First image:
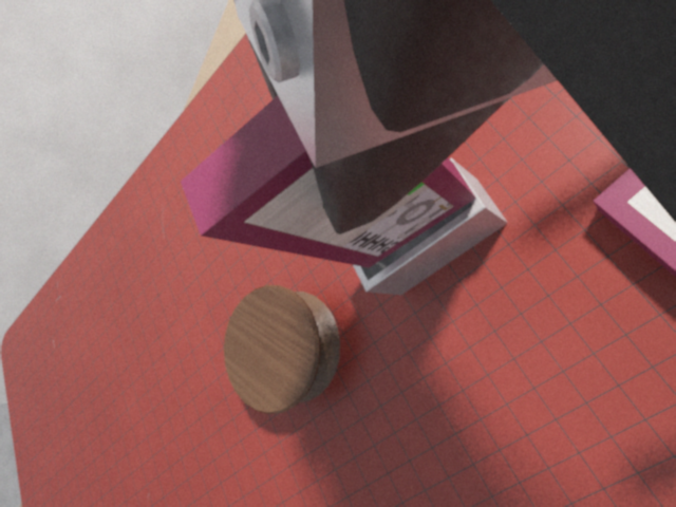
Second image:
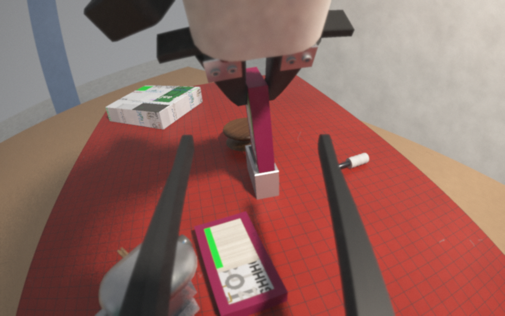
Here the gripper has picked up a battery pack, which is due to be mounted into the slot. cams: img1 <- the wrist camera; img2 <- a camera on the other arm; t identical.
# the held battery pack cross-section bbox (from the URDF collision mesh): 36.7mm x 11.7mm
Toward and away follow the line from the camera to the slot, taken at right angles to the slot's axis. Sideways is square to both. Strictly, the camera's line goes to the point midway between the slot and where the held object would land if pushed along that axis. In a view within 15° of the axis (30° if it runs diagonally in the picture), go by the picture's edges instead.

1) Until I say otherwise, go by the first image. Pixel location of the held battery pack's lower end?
(410, 217)
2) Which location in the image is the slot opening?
(406, 226)
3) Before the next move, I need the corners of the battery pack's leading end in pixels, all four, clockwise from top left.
(352, 235), (454, 164), (476, 197), (369, 268)
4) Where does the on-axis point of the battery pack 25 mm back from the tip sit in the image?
(374, 199)
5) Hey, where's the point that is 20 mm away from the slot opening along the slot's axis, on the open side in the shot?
(372, 213)
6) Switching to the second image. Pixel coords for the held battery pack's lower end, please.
(262, 157)
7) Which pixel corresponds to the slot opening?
(260, 157)
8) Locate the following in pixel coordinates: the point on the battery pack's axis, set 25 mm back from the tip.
(259, 130)
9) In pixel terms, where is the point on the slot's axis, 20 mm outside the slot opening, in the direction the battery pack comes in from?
(259, 135)
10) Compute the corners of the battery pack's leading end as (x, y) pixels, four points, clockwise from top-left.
(251, 145), (264, 142), (275, 170), (259, 173)
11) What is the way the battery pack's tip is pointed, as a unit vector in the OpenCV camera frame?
[0.11, 0.78, 0.62]
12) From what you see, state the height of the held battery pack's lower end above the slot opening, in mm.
1.7
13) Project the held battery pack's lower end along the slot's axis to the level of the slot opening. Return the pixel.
(262, 159)
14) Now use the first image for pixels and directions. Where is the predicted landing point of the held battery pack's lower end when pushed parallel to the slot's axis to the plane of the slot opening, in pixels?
(413, 218)
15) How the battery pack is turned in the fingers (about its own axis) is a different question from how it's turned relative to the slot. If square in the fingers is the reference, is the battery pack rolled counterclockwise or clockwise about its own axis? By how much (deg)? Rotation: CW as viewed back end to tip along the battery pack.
0°
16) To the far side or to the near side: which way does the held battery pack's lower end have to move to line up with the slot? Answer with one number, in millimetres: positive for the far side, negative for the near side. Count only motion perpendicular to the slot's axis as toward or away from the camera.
0.9
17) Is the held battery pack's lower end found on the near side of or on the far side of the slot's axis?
Near side
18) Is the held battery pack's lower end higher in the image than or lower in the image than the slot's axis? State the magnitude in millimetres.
2.9 mm higher
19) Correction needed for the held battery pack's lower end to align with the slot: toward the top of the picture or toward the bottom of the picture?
Down
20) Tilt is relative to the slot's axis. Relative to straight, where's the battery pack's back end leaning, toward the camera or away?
It's leaning toward the camera.
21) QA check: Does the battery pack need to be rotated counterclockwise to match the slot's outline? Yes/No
Yes
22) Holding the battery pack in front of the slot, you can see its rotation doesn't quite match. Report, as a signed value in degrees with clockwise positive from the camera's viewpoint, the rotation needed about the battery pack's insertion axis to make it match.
-2 degrees
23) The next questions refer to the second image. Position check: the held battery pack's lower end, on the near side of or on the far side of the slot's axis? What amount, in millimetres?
2.7 mm to the near side
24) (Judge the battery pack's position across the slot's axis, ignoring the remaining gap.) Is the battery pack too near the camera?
Yes
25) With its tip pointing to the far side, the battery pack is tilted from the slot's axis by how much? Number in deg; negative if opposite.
4
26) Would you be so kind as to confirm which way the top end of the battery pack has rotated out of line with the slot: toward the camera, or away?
Toward
